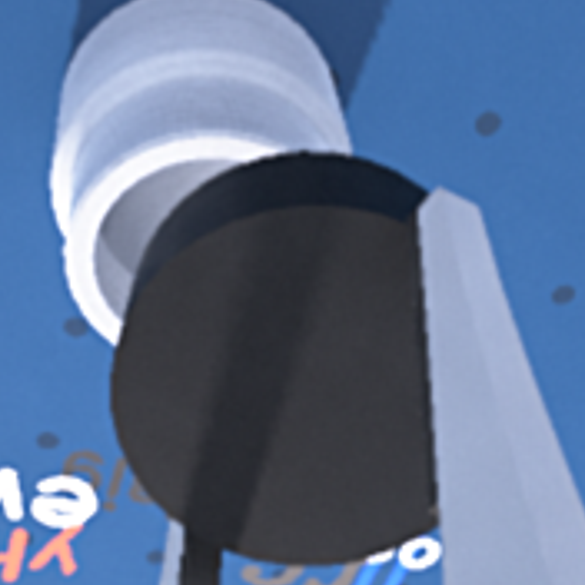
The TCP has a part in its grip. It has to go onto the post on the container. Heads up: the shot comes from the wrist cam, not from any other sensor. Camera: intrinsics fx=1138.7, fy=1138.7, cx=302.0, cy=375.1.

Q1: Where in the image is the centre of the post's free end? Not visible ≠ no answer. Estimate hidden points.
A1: [211, 263]
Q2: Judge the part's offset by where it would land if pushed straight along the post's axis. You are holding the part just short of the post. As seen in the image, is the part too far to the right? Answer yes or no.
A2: Yes
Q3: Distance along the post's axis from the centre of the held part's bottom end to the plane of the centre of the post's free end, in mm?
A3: 21.2 mm
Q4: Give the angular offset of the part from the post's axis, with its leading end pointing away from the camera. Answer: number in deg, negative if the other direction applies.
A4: 13
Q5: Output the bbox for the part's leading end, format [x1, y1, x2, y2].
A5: [130, 150, 484, 474]
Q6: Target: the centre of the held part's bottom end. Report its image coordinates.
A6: [308, 323]
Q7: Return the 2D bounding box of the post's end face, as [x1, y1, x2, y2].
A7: [71, 138, 347, 370]
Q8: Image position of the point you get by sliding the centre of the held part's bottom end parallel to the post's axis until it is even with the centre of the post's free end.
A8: [292, 239]
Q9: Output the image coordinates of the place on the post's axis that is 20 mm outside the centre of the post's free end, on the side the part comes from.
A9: [218, 344]
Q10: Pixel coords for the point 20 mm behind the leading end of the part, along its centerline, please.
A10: [313, 392]
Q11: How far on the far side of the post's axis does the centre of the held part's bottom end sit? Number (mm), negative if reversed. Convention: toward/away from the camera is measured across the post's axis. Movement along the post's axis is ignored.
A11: -2.4
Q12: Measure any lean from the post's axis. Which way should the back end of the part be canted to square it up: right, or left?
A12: It should be canted right.
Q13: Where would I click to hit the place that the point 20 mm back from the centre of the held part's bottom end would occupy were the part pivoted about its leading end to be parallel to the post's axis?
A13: [326, 421]
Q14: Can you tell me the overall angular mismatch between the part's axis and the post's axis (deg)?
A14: 13°
